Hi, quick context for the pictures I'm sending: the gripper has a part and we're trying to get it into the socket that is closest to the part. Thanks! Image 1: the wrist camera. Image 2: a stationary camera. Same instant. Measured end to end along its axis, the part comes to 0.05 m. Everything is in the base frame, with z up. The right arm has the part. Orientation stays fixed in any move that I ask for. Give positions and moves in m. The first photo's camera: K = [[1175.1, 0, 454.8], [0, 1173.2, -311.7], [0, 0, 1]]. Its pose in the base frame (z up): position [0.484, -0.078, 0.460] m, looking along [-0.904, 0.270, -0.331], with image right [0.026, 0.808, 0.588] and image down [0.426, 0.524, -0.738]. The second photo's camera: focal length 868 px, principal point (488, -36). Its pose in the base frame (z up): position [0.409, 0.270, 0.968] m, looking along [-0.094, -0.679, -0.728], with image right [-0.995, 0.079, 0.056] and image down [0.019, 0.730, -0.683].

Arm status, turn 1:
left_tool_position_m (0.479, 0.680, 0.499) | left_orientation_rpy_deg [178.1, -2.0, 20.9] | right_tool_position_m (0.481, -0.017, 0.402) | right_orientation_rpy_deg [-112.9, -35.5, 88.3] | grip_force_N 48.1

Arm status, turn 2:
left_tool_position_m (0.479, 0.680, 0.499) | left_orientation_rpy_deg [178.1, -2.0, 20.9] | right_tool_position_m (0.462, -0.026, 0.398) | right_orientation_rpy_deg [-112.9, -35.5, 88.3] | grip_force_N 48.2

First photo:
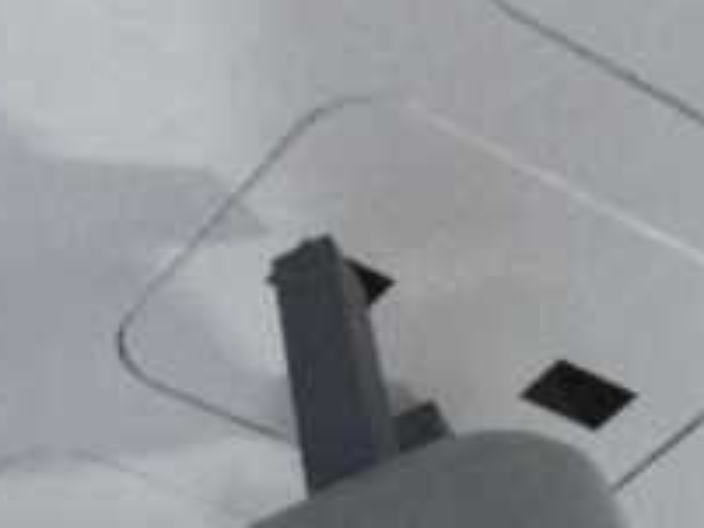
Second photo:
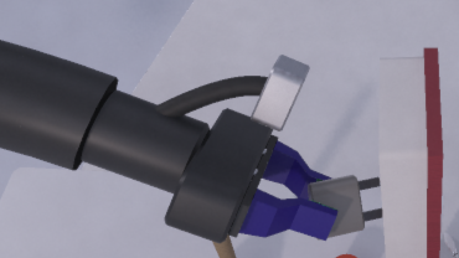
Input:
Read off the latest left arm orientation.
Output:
[178.1, -2.0, 20.9]
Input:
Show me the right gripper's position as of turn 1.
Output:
(0.481, -0.017, 0.402)
